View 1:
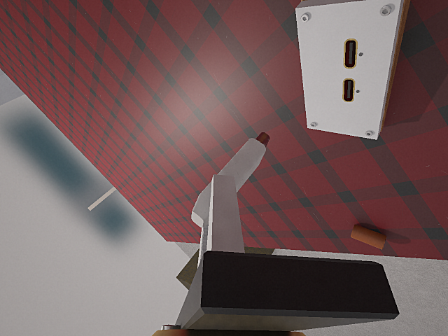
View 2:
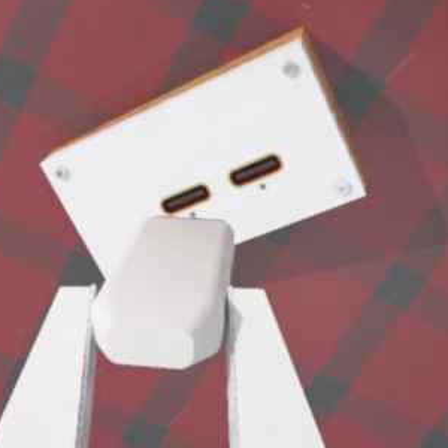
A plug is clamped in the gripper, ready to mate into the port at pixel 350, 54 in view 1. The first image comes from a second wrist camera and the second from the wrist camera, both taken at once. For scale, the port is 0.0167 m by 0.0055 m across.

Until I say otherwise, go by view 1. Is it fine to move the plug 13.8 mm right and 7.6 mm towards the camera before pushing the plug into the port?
No. Swing the plug's rear end 5 degrees right and 3 degrees away from the camera, pivoting on its tip. Twist it 27 degrees counterclockwise, as seen from its rear end. Then make that move, and push it straight in.
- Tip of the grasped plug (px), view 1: [262, 143]
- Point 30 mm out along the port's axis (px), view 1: [332, 85]
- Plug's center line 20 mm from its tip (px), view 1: [238, 171]
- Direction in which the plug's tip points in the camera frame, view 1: [0.60, -0.65, 0.47]
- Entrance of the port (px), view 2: [255, 170]
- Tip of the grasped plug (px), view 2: [189, 228]
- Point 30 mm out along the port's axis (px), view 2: [245, 206]
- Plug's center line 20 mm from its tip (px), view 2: [176, 267]
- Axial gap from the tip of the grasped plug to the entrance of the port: 79.1 mm
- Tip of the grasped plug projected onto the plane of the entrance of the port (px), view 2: [234, 125]
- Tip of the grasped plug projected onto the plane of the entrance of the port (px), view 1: [322, 54]
